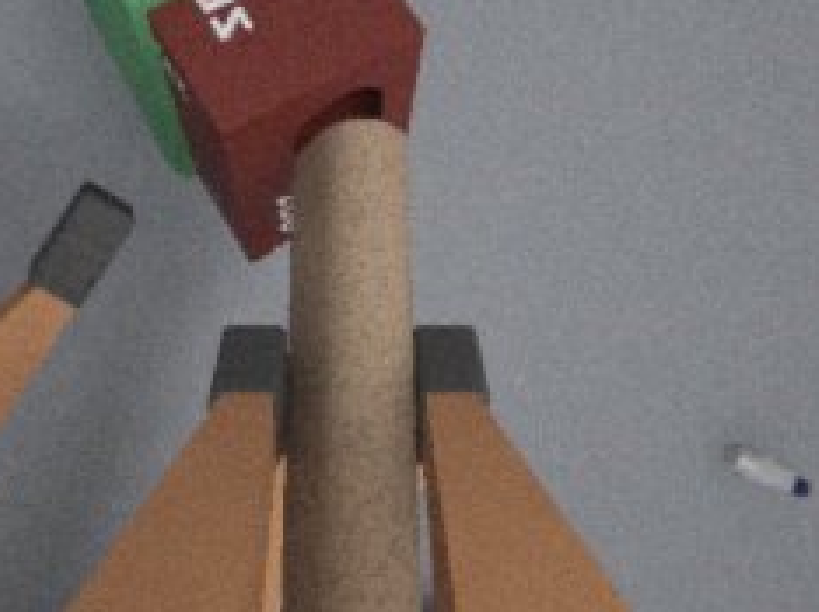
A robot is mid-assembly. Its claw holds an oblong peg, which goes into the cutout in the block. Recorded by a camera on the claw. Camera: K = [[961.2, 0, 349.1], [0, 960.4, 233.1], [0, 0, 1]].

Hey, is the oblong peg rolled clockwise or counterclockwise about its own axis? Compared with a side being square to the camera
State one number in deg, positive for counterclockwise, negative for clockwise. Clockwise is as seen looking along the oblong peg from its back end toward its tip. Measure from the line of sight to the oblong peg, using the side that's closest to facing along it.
-32
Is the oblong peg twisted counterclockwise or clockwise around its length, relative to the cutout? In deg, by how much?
32° clockwise
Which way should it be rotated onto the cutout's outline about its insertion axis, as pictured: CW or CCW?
CCW
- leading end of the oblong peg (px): (349, 149)
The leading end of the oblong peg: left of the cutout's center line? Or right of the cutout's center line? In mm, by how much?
0.1 mm left
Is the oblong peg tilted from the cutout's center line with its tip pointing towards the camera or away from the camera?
away
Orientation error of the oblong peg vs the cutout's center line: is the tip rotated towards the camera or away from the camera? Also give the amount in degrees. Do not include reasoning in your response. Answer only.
14° away
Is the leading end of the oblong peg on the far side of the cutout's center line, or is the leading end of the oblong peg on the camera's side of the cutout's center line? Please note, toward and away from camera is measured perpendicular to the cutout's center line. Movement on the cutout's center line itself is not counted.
camera's side
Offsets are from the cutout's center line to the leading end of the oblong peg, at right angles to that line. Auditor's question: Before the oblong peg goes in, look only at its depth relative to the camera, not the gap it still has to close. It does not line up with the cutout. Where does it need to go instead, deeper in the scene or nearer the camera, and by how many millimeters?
Deeper in the scene, 6.3 mm
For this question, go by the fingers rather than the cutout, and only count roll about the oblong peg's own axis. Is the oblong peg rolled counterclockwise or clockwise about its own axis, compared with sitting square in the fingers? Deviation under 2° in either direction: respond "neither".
clockwise
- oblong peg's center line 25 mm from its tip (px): (349, 298)
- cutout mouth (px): (339, 133)
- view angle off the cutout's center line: 67°
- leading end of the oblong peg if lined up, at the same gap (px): (357, 161)
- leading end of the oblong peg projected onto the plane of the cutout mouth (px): (330, 120)
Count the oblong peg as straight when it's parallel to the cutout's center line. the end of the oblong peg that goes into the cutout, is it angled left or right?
right
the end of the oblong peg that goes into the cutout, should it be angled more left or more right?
left
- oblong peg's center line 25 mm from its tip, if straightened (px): (435, 279)
